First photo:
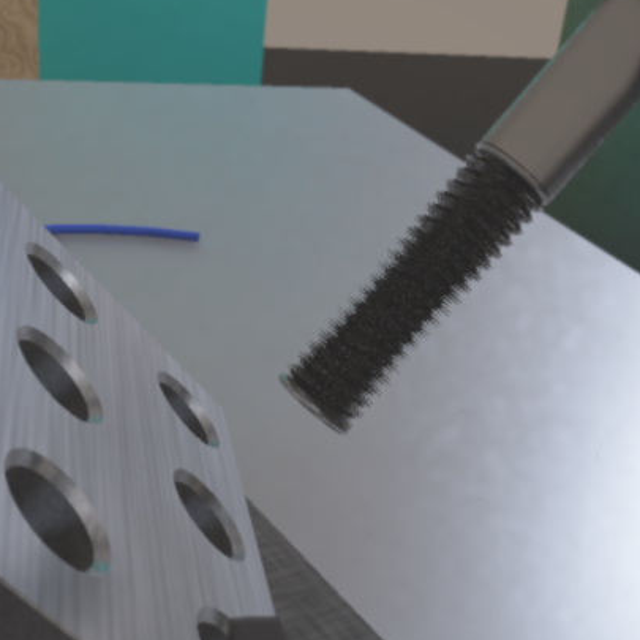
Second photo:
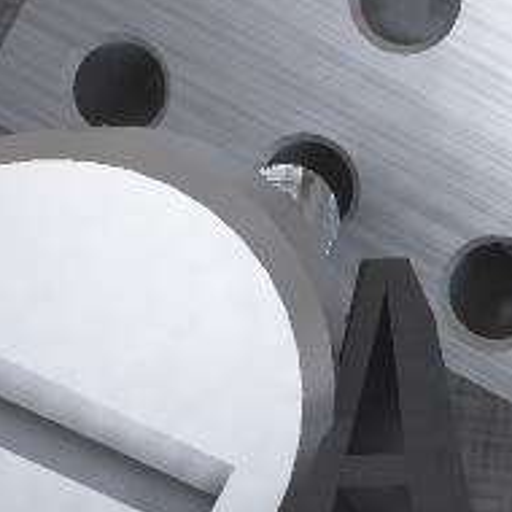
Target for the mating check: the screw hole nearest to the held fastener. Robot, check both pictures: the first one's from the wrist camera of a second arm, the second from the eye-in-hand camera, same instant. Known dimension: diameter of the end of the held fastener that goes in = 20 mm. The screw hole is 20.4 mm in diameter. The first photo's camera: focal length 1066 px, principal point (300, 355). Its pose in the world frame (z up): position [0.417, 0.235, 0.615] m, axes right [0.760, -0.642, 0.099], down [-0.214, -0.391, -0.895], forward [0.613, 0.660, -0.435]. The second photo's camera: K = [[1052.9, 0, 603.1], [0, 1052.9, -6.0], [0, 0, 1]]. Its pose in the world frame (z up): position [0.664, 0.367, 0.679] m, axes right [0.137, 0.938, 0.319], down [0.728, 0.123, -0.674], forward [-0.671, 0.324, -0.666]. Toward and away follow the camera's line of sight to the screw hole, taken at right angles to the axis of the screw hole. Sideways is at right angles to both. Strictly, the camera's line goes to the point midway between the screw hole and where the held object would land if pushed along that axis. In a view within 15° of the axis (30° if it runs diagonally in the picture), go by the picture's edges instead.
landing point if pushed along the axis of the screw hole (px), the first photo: (199, 491)
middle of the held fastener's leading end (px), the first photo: (311, 406)
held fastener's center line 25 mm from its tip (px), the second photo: (264, 235)
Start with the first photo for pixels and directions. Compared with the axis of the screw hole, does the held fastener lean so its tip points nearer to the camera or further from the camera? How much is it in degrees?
2° nearer
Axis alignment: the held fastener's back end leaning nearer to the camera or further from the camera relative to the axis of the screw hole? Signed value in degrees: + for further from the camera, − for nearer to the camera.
2
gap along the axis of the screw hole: 31.1 mm
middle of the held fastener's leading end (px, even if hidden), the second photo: (284, 219)
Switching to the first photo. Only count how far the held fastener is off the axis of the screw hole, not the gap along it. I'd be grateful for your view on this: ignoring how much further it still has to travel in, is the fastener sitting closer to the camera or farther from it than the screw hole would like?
farther
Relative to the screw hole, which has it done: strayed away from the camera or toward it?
away
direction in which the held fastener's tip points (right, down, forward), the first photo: [-0.65, 0.76, 0.08]
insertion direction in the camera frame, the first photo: [-0.78, 0.60, 0.14]
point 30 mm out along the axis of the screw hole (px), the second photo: (251, 215)
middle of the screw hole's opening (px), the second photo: (303, 190)
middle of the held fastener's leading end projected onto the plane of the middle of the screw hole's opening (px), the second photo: (334, 192)
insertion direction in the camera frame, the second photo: [0.03, 0.03, 1.00]
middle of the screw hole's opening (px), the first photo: (210, 514)
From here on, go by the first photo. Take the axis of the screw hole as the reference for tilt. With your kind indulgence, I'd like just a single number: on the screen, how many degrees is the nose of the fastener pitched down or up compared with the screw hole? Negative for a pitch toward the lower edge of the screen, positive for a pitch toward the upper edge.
-12°
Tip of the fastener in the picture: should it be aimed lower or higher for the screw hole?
higher
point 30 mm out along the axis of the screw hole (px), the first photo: (320, 431)
